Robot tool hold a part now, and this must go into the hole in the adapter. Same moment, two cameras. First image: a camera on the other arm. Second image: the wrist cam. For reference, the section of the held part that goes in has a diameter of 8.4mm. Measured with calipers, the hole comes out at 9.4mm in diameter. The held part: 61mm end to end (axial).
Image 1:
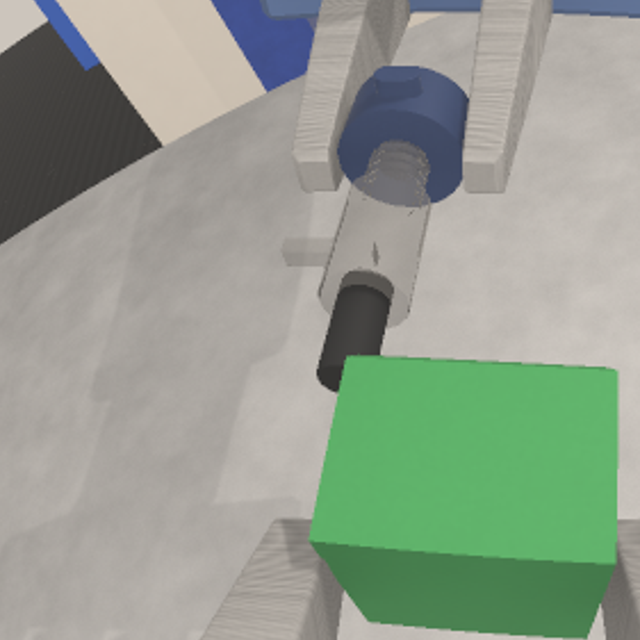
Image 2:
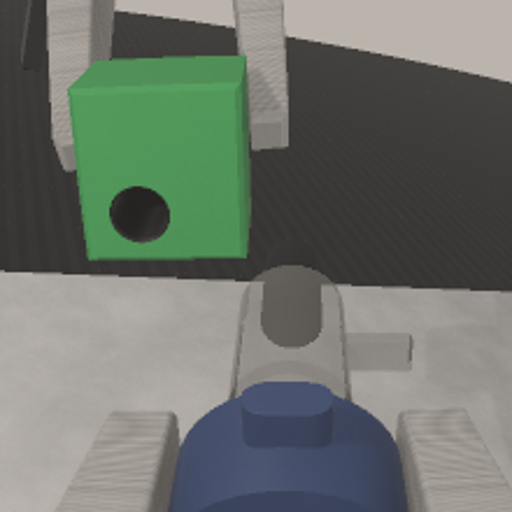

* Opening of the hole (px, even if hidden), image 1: [517, 454]
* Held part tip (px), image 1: [344, 380]
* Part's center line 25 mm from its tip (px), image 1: [376, 250]
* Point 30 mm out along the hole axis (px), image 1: [530, 272]
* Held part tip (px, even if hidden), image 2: [292, 261]
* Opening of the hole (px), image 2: [139, 214]
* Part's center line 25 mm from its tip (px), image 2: [291, 355]
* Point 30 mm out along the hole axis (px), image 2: [103, 306]
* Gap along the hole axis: 11.4 mm
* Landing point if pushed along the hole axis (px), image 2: [291, 230]
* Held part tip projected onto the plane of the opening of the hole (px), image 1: [329, 452]
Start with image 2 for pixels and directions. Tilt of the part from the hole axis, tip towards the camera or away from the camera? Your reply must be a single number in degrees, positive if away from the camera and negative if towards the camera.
-0.8
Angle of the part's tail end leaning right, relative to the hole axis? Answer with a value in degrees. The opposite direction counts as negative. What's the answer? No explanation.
-0.9
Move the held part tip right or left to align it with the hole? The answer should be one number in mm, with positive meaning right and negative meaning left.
-25.6
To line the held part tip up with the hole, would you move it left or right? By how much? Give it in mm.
25.6 mm left
